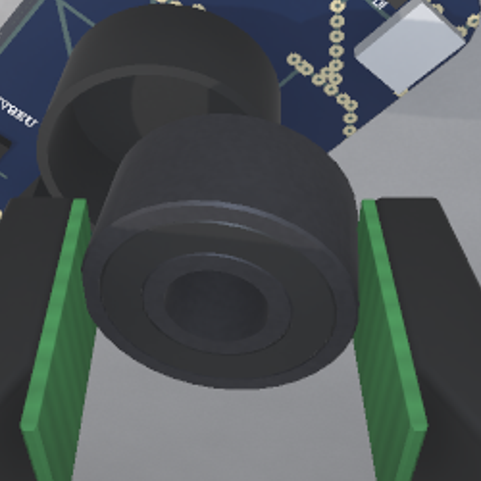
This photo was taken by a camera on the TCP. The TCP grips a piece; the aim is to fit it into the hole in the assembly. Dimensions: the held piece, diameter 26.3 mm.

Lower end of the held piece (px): (232, 213)
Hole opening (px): (158, 167)
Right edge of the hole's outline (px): (269, 181)
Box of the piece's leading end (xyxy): [113, 114, 356, 295]
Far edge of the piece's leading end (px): (218, 292)
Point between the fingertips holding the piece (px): (223, 251)
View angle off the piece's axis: 44°
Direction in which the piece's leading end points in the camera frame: [0.13, -0.58, 0.80]
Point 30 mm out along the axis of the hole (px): (114, 396)
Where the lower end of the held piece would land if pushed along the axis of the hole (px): (236, 160)
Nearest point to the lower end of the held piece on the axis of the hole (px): (148, 220)

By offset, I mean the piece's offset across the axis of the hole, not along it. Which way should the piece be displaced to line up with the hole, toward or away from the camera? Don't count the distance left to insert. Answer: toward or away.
away

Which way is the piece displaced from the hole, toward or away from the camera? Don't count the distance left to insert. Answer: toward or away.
toward
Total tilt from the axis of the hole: 5°
